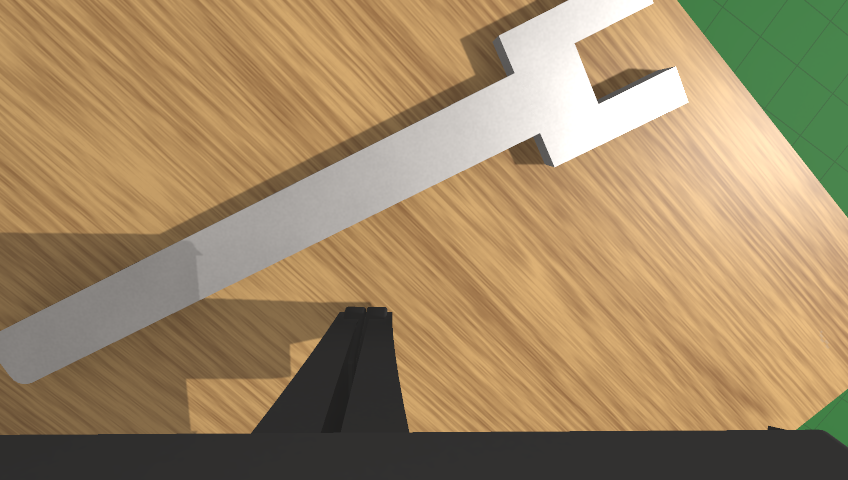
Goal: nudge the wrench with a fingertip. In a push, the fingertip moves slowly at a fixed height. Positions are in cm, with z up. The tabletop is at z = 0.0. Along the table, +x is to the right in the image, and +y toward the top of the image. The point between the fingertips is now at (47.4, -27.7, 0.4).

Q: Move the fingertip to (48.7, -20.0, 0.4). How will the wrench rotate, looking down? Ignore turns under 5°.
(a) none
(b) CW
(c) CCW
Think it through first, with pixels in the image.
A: The push goes from (366, 320) to (412, 15).
In the image, it goes mostly up.
The center of mass is at (350, 190).
The push's line passes right of the center of mass.
Pushing up, right of the center of mass, turns it counterclockwise.
Answer: c

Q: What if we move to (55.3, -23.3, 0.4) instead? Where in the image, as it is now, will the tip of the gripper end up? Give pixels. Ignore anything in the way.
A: (669, 157)
